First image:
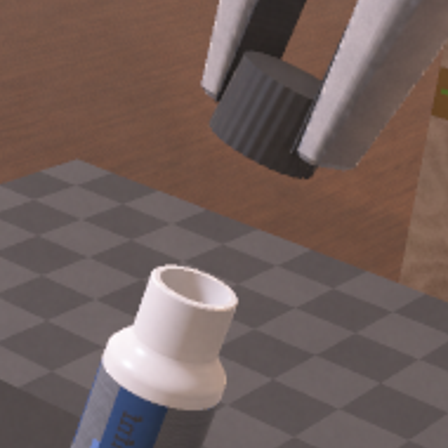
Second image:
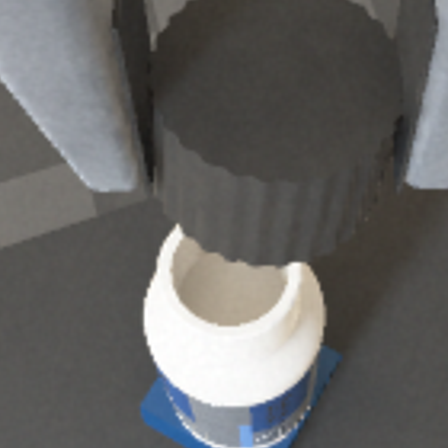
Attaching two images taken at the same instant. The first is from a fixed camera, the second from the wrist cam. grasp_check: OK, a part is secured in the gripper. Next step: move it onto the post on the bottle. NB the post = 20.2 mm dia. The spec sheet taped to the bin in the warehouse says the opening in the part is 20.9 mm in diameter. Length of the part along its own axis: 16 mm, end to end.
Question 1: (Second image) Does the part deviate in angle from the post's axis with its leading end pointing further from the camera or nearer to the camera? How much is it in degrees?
6° nearer
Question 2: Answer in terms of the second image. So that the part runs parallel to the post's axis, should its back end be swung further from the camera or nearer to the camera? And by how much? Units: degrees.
6° nearer
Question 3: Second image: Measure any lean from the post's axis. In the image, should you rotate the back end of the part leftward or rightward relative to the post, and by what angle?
Leftward, 4°
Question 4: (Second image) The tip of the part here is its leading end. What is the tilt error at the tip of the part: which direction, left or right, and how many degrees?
Left, 4°
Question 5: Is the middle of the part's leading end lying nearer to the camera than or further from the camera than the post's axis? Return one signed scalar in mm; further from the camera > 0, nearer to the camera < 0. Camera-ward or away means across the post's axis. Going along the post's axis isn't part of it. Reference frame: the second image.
-1.6
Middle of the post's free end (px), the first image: [195, 286]
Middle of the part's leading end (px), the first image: [260, 148]
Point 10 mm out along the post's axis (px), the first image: [210, 246]
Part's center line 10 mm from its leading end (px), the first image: [283, 106]
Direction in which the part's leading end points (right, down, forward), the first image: [-0.43, 0.82, 0.38]
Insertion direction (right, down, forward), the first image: [-0.30, 0.86, 0.41]
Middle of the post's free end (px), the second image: [229, 269]
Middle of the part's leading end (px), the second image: [266, 165]
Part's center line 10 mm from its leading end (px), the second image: [273, 111]
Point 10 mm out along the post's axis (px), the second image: [227, 242]
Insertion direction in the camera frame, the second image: [0.01, 0.36, 0.93]
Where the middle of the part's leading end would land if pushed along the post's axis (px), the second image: [267, 278]
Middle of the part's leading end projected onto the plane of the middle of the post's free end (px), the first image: [204, 298]
